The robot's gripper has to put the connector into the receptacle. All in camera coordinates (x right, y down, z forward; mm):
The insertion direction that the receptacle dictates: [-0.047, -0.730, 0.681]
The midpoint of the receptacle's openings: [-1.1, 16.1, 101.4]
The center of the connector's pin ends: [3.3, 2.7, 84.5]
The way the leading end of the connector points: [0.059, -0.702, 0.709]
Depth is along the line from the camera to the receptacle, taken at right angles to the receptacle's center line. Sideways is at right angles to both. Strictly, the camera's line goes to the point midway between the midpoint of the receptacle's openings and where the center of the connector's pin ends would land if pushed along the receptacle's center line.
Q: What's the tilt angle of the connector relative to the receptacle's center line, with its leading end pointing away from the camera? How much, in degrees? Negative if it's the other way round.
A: +3

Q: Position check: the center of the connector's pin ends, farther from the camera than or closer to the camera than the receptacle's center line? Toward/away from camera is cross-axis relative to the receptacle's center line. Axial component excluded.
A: closer

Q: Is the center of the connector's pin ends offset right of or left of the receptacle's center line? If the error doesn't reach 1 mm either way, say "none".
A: right

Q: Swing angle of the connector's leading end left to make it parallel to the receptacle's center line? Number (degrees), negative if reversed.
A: +6
